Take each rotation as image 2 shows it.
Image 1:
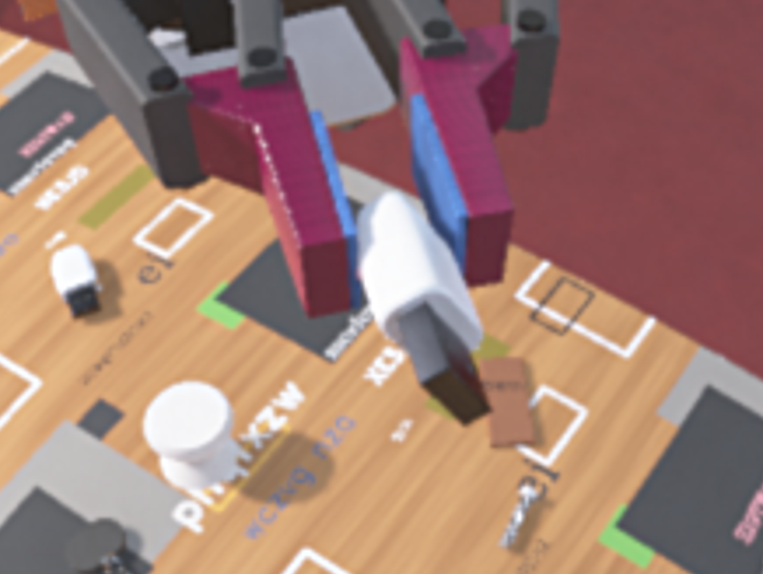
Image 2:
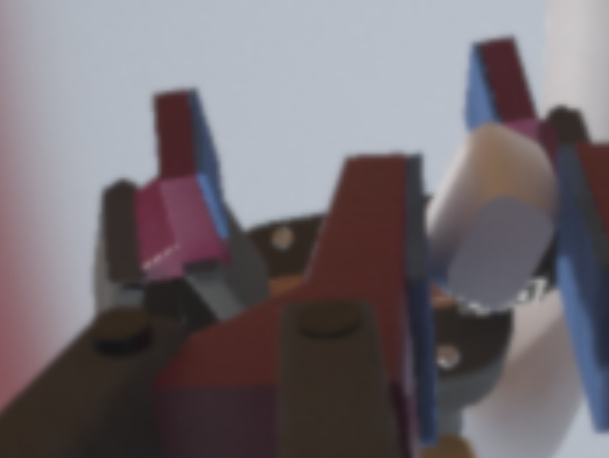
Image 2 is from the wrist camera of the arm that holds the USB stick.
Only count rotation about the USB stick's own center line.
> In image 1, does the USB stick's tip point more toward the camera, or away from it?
toward

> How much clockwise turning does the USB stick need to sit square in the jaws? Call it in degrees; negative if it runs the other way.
-30

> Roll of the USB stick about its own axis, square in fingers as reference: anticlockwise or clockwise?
clockwise

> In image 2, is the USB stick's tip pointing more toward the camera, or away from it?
away
